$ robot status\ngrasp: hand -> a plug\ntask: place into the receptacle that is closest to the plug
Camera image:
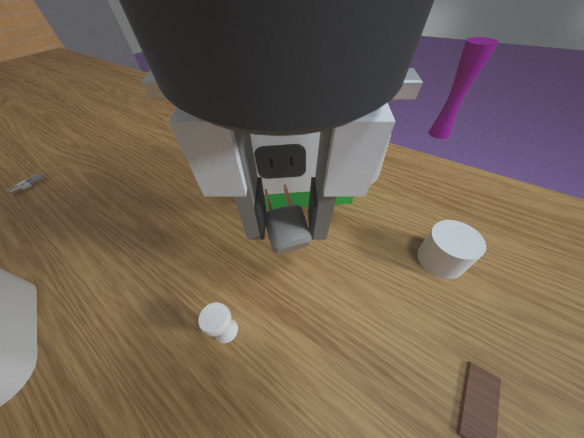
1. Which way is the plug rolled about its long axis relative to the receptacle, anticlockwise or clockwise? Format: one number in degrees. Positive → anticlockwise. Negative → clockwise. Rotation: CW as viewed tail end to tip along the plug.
-1.9
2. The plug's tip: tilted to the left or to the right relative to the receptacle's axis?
Left
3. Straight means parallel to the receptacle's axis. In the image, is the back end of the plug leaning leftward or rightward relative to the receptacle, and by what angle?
Rightward, 14.6°
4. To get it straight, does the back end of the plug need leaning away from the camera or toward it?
Toward the camera
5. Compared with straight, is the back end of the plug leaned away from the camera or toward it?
Away from the camera
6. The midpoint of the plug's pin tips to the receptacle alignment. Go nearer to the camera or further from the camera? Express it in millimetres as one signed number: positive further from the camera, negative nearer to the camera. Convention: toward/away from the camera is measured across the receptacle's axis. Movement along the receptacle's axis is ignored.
-13
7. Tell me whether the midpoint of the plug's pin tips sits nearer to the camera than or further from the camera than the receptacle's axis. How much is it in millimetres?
13 mm further
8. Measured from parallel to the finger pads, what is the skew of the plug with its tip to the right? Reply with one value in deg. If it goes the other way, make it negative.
-16.1
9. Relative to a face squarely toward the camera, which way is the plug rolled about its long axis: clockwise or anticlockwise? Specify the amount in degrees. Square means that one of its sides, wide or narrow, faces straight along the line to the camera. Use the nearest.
6.2° clockwise
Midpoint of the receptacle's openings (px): (281, 162)
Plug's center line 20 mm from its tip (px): (283, 216)
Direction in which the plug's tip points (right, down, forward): [-0.28, -0.89, 0.36]
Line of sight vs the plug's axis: 60.8°
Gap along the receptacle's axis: 10 mm
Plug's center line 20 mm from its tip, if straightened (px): (275, 211)
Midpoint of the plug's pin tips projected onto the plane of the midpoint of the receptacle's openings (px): (275, 179)
